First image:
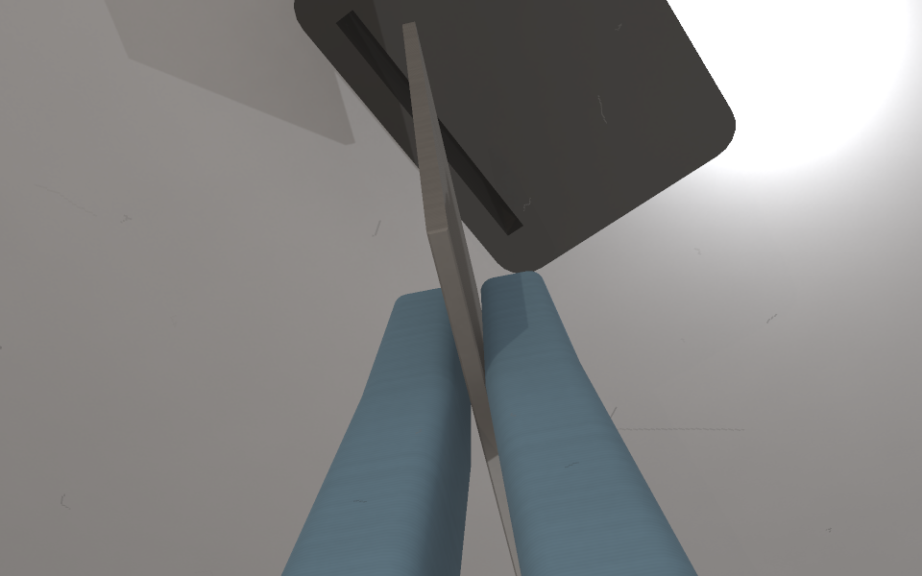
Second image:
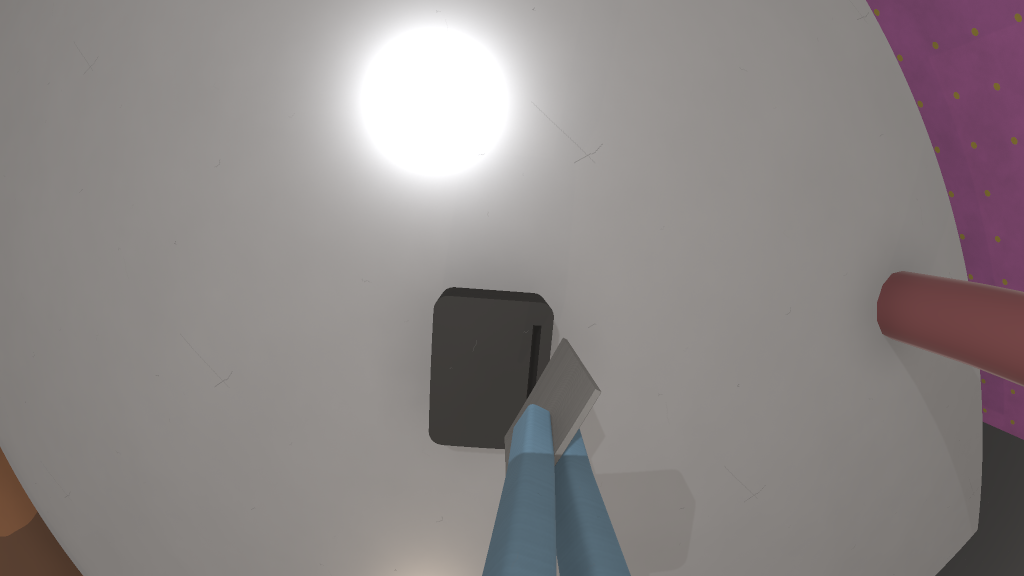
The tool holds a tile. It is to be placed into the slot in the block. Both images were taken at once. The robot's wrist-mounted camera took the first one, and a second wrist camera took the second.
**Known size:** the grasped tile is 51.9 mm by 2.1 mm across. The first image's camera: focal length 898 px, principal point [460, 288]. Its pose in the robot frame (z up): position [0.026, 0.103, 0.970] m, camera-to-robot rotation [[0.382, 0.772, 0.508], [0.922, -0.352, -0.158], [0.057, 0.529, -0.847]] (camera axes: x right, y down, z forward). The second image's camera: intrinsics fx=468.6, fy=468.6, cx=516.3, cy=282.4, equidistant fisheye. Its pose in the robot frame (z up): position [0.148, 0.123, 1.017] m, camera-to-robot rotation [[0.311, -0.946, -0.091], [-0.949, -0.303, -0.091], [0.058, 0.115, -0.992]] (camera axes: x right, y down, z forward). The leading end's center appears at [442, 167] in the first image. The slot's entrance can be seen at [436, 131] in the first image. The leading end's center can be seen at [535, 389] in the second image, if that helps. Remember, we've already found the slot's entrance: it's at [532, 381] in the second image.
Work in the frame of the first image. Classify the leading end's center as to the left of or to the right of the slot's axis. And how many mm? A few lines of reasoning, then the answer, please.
Leading end at [442, 167], slot at [436, 131]
Gap along the axis ≈ 14.4 mm
Pushed straight in, it lands at [439, 135]
Its miss has a component of 3.2 px right
Scale that way ≈ 5.31 px/mm
Offset = 3.2 / 5.31 = 0.6 mm
Answer: right, 0.6 mm
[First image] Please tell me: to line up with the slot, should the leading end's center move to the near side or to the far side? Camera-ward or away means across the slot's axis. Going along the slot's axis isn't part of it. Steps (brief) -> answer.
The first image: leading end at [442, 167], slot at [436, 131]
The second image: leading end at [535, 389], slot at [532, 381]
Let g be the gap along the axis, d the offset away from the first image's camera, and s the offset to the right in the first image
s ≈ 0.6 mm
In the first image it looks 6.3 mm out along the axis: 0.38 g + 0.93 d = 6.3
In the second image it looks 3.8 mm out along the axis: 0.33 g - 0.58 d - 0.74 s = 3.8
Solving: g = 14.4 mm, d = 0.9 mm
Answer: near side
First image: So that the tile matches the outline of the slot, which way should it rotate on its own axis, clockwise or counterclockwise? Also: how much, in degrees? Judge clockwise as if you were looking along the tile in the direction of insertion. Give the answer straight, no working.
counterclockwise, 24 degrees
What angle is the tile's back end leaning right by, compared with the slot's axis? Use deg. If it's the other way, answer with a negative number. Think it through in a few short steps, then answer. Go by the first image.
Leading end at [442, 167]
50 mm back along its center line: [470, 329]
If it were straight, that would be at [458, 329]
The difference has a component of 12.0 px right
At about 7.81 px/mm, that's 12.0 / 7.81 = 1.5 mm
Its back end leans asin(1.5 / 50) = 2° that way, so its leading end points left
Answer: 2
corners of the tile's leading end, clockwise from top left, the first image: [402, 25], [415, 22], [476, 287], [466, 289]
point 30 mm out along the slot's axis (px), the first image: [442, 202]
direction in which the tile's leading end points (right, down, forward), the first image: [-0.09, -0.53, 0.84]
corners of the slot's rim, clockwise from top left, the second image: [533, 325], [541, 325], [531, 433], [523, 433]
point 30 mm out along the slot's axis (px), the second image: [538, 405]
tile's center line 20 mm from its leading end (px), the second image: [538, 405]
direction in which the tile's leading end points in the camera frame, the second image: [-0.04, -0.09, 0.99]
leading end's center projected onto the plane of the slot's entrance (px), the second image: [532, 379]
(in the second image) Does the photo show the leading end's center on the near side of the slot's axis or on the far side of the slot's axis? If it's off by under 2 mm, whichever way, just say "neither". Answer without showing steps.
neither
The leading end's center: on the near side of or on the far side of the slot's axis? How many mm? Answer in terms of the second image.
near side, 1.1 mm
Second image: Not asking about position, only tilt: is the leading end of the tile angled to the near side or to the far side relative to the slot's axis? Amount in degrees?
far side, 1 degree
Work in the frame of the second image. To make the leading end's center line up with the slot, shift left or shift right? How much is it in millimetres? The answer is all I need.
left, 0.4 mm
